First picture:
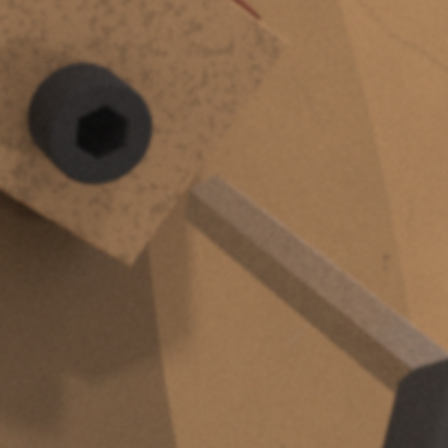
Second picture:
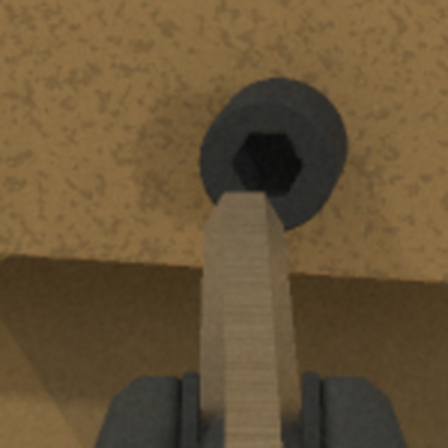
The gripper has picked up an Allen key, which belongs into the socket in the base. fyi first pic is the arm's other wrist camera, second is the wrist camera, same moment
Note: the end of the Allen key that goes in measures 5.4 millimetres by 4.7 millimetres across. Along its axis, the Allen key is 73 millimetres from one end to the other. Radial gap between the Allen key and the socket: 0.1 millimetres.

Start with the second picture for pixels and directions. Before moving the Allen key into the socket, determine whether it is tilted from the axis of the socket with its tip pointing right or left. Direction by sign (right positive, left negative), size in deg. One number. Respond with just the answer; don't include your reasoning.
-10

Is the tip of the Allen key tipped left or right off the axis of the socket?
Left

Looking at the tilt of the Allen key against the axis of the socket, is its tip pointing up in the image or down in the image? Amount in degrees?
0°

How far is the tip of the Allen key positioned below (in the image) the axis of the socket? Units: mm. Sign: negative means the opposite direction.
-1.5
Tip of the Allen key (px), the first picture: (207, 201)
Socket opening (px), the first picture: (102, 133)
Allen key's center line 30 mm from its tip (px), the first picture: (401, 355)
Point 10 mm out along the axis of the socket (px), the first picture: (134, 163)
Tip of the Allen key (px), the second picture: (243, 225)
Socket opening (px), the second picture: (266, 166)
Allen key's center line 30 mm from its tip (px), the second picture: (248, 371)
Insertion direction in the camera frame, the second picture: [0.16, -0.12, 0.98]
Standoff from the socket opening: 22.5 mm
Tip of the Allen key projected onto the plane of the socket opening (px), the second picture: (291, 147)
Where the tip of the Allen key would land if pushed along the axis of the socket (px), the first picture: (126, 130)

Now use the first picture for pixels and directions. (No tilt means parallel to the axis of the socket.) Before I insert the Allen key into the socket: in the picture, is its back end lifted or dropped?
Dropped
